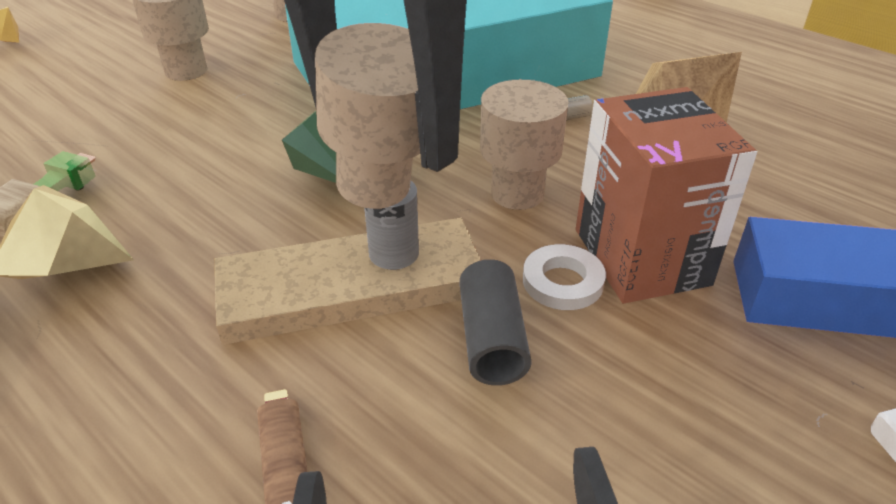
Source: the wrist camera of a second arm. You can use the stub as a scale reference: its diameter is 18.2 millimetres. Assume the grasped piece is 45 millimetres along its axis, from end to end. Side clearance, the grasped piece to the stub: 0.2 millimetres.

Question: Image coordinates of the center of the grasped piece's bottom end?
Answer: [373, 183]
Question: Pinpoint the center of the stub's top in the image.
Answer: [389, 186]
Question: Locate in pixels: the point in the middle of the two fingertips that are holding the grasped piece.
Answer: [385, 142]
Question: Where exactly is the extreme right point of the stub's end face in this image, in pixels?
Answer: [410, 184]
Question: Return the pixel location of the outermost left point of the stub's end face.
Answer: [368, 187]
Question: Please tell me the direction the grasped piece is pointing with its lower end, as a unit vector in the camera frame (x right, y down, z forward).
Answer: [-0.12, 0.66, 0.74]
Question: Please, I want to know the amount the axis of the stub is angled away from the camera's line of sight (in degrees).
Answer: 55
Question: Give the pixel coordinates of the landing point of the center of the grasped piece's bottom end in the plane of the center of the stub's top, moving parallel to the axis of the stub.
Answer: [376, 214]
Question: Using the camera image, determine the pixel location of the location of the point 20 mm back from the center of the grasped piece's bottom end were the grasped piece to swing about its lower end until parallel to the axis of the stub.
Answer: [368, 126]
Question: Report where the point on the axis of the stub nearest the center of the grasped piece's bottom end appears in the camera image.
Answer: [387, 155]
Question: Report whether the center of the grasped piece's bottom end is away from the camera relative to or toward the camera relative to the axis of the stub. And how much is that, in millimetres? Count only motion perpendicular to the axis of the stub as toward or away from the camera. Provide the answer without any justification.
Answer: 15.3 mm toward
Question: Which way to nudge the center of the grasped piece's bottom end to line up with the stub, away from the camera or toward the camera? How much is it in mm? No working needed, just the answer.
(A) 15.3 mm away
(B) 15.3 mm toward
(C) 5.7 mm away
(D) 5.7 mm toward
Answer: A
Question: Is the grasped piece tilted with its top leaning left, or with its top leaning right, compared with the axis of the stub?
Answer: right
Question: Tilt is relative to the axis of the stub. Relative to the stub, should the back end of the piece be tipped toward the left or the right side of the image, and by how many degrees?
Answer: Toward the left side, 6 degrees
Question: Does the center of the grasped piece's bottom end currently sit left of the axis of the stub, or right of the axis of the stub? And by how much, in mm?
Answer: 5.1 mm left
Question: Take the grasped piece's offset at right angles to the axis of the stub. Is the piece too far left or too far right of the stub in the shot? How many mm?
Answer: Left, 5.1 mm
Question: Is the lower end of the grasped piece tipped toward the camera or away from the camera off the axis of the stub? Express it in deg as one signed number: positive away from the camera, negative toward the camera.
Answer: 8
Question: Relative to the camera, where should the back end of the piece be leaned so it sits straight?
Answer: Away from the camera
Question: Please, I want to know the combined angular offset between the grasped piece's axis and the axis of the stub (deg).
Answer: 10
